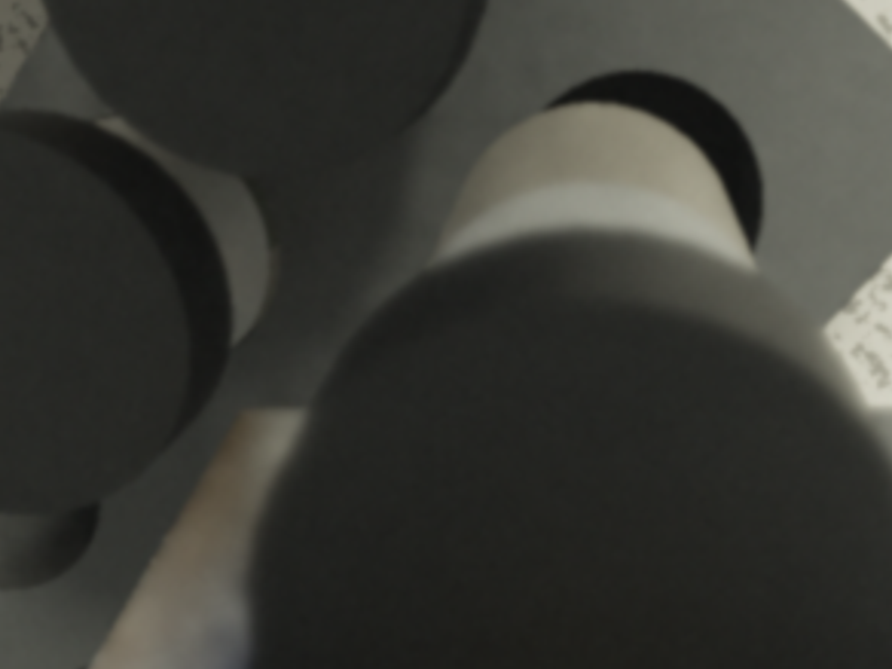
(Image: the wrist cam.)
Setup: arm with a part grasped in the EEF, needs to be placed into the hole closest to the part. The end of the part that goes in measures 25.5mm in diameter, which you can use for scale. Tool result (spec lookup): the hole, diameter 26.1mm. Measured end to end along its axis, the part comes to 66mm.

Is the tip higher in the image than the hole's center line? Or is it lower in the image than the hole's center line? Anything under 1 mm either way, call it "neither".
lower
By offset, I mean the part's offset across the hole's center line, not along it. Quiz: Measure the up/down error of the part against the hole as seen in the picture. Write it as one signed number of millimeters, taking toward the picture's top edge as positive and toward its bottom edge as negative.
-1.4 mm
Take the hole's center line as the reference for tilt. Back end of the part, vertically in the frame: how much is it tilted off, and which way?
4.2°, down
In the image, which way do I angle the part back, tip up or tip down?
Tip down
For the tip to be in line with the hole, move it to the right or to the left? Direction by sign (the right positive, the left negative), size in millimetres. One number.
3.9
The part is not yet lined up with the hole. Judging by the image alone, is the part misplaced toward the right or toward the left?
Toward the left
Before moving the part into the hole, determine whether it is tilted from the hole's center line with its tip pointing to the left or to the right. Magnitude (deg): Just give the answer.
left, 1.4°
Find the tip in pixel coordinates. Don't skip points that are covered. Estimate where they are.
[592, 249]
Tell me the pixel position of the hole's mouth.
[634, 207]
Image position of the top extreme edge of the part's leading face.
[592, 117]
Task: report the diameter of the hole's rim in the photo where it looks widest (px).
264 px
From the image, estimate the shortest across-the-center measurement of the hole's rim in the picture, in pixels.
257 px
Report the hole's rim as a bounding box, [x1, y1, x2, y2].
[506, 69, 763, 333]
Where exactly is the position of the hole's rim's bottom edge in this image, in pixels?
[633, 333]
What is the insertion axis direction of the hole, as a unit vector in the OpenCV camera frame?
[0.03, -0.40, 0.92]
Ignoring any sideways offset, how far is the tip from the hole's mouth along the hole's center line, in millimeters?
Unclear when looking along the axis: probably 6 to 20 mm. A look from the side would settle it.
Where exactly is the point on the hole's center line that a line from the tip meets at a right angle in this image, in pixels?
[635, 234]
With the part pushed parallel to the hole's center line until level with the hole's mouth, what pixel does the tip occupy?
[596, 221]
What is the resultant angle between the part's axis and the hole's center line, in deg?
4.4°
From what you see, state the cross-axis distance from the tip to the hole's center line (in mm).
4.1 mm
